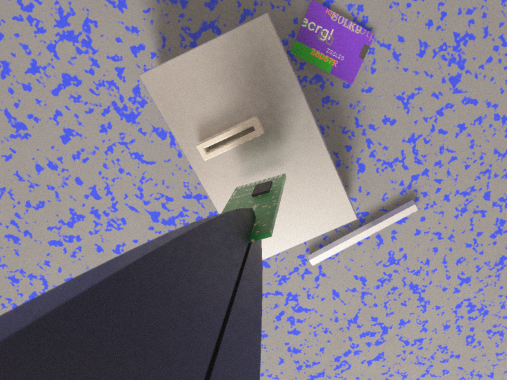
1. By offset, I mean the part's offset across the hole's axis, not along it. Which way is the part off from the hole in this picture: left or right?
right

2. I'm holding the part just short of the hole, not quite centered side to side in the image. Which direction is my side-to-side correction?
Leftward.

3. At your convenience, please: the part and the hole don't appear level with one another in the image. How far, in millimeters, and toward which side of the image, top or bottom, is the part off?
Toward the bottom, 17.2 mm

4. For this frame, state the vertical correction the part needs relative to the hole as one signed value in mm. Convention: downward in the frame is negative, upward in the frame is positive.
+17.2 mm

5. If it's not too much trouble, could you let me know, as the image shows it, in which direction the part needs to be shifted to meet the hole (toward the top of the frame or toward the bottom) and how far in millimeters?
Toward the top of the frame, 17.2 mm

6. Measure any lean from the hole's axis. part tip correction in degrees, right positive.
-3.2

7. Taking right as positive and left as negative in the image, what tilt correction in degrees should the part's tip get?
-3.2°

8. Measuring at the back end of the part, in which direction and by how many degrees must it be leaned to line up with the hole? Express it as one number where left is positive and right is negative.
-3.2°

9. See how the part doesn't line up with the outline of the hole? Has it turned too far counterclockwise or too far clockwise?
clockwise

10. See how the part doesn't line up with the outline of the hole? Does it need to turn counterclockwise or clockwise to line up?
counterclockwise

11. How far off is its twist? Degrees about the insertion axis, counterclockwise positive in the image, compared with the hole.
-7.5
